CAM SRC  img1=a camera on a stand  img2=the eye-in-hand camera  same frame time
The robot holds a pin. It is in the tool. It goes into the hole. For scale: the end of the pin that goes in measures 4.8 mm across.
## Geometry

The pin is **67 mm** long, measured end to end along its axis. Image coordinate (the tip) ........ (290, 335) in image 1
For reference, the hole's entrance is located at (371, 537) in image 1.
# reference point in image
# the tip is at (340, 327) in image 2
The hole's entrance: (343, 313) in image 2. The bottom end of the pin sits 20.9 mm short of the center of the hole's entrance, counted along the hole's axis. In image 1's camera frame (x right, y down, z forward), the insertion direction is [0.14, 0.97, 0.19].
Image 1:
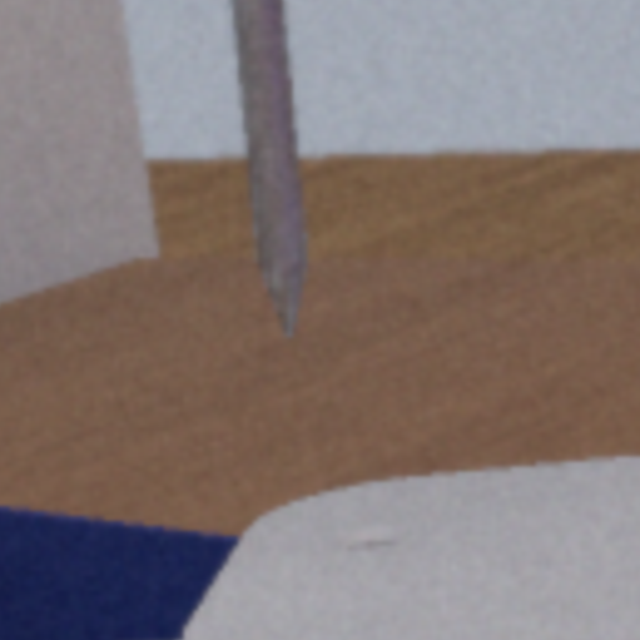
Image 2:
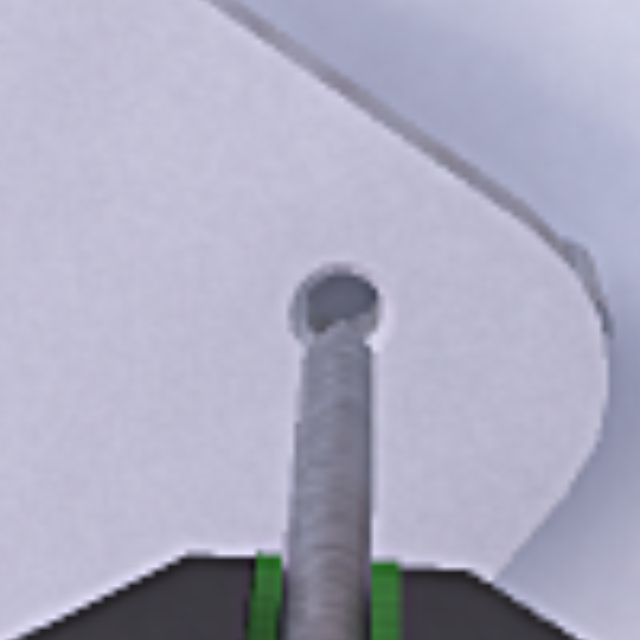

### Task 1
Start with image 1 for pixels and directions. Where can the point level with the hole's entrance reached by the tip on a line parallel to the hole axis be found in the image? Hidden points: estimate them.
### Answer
(320, 551)
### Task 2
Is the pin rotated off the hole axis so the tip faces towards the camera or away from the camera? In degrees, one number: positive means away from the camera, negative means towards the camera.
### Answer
+0.1
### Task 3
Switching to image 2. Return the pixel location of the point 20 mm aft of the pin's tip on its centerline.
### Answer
(334, 440)
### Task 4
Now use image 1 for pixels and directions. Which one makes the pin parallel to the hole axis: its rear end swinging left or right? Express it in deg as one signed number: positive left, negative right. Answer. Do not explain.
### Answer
+2.4
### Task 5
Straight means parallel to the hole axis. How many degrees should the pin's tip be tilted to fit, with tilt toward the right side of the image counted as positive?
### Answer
2.4°
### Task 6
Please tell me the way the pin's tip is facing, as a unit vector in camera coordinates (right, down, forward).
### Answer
[0.10, 0.98, 0.19]
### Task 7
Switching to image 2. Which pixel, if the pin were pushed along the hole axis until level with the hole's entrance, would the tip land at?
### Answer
(340, 241)
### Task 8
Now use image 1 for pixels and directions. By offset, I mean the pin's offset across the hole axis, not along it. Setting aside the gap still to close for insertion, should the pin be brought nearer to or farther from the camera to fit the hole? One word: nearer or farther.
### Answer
farther
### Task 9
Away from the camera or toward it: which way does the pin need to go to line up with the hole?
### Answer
away
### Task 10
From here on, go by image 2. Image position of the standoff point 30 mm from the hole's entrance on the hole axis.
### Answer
(344, 453)
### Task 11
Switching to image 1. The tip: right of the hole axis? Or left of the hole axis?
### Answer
left
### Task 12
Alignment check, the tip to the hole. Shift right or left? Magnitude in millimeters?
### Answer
5.0 mm right
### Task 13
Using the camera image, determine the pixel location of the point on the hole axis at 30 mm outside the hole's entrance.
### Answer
(329, 227)
